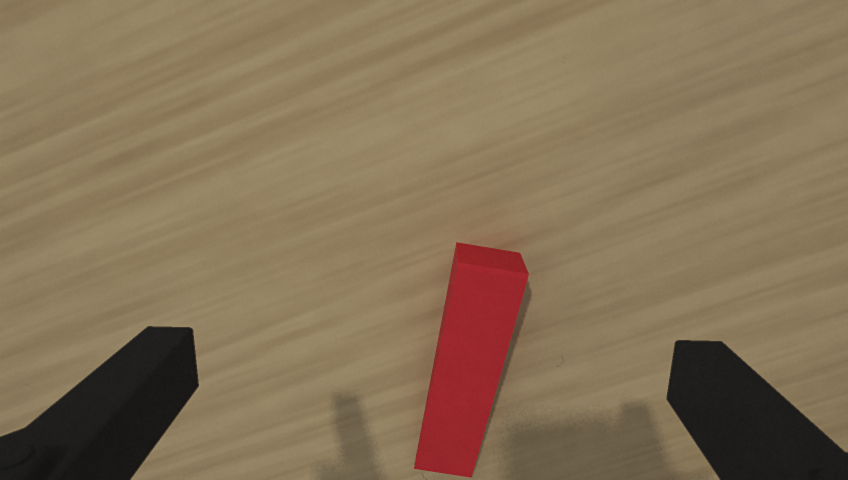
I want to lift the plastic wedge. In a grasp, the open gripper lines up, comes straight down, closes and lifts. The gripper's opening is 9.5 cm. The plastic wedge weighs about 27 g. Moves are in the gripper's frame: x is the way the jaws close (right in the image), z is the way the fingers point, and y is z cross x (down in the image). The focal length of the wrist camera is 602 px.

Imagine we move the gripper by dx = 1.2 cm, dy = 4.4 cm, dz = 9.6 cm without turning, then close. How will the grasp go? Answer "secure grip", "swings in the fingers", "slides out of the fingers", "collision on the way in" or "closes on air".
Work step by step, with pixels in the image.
Open fingertips: (337, 341) and (592, 347)
Their height above the table: 0.6 cm
Way in: clear.
The fingers overlap it by 1.1 cm from their tips.
Width at the pads: 2.5 cm
Once gripped, the pads press on it about 5° from head-on.
Weight: about 27 g
Center of mass: (471, 345), 0.0 cm horizontally from the middle of where it's gripped
The pads can hold that.
Answer: secure grip
